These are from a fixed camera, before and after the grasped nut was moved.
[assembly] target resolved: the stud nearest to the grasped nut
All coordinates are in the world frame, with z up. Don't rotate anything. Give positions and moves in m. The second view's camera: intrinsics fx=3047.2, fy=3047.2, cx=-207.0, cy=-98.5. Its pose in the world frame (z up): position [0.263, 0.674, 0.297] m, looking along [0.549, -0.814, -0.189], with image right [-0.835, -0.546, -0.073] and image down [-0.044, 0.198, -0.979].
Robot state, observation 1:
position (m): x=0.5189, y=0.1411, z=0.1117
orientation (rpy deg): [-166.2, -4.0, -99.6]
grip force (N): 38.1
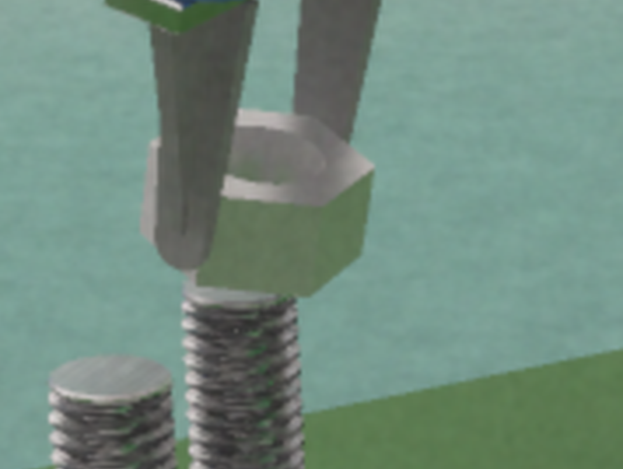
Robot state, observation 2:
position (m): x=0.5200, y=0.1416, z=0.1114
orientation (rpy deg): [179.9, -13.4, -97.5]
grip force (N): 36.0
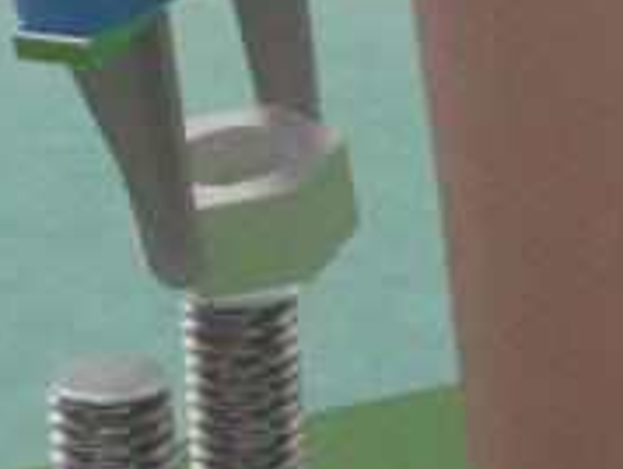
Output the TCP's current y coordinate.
0.1416
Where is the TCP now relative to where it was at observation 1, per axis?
x=0.0011, y=0.0005, z=-0.0003
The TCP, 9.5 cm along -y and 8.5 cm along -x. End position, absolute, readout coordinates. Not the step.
x=0.4350, y=0.0466, z=0.1114
